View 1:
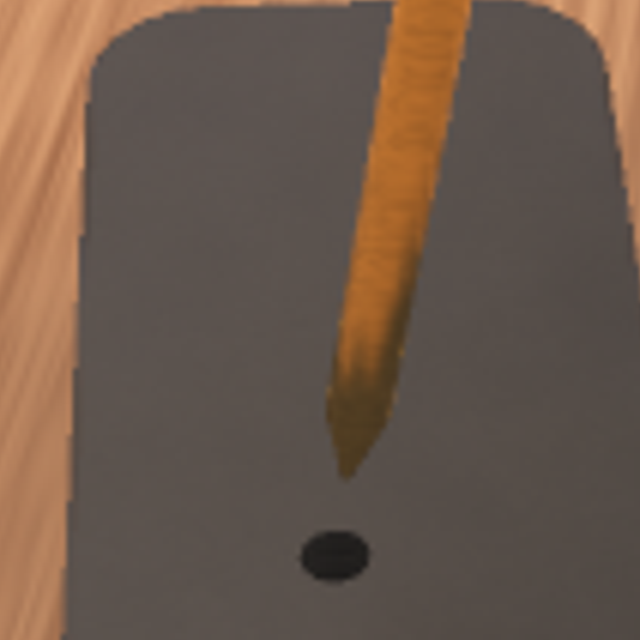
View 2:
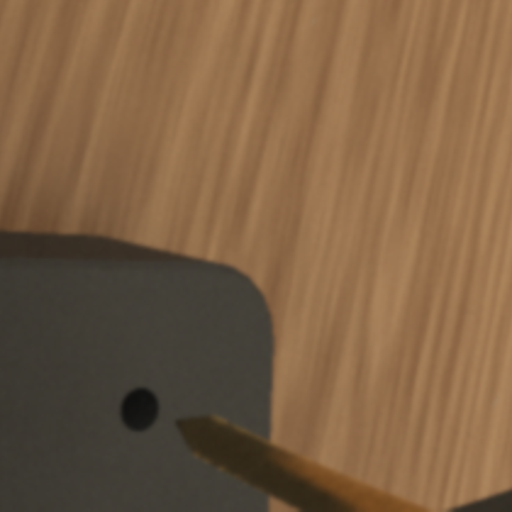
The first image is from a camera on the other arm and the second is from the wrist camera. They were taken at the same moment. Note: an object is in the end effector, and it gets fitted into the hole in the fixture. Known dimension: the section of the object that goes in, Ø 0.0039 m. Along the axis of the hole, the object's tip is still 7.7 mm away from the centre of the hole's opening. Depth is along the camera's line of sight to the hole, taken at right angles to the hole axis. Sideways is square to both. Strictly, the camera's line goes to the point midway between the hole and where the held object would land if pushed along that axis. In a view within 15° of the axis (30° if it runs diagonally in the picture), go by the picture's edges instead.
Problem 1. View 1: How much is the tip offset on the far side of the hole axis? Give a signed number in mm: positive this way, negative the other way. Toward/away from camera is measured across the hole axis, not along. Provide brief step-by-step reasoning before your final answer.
View 1: tip at [345, 477], hole at [335, 556]
View 2: tip at [178, 422], hole at [140, 409]
Let g be the gap along the axis, d the offset away from view 1's camera, and s the offset to the right in view 1
s ≈ 0.9 mm
In view 1 it looks 4.6 mm out along the axis: 0.67 g + 0.74 d = 4.6
In view 2 it looks -0.3 mm across the axis (down is positive): 0.91 d + 0.41 s = -0.3
Solving: g = 7.7 mm, d = -0.7 mm
Answer: -0.7
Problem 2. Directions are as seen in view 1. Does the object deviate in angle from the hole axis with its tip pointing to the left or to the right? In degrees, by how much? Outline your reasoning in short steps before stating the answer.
Tip at [345, 477]
30 mm back along its center line: [415, 99]
If it were straight, that would be at [327, 90]
The difference has a component of 87.5 px to the right
At about 18.88 px/mm, that's 87.5 / 18.88 = 4.6 mm
Its rear end leans asin(4.6 / 30) = 9° that way, so its tip points to the left
Answer: 9° left
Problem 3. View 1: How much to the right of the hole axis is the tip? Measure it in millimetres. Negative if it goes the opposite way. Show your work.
Tip at [345, 477], hole at [335, 556]
Gap along the axis ≈ 7.7 mm
Pushed straight in, it lands at [349, 563]
Its miss has a component of 14.1 px to the right
Scale that way ≈ 16.4 px/mm
Offset = 14.1 / 16.4 = 0.9 mm
Answer: 0.9
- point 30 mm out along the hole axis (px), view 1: [316, 191]
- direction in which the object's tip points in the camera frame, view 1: [-0.23, 0.73, 0.64]
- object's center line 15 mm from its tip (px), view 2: [260, 463]
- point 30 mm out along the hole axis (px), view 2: [355, 494]
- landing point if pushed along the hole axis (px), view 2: [132, 402]
